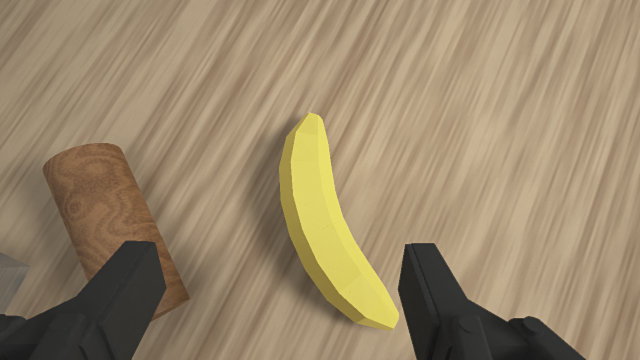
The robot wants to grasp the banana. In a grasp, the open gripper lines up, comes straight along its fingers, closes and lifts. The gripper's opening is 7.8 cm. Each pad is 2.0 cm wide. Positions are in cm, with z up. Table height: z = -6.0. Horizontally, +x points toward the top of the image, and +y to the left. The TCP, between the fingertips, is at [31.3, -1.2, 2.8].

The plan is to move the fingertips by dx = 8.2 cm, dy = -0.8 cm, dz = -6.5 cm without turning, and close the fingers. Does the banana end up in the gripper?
No.
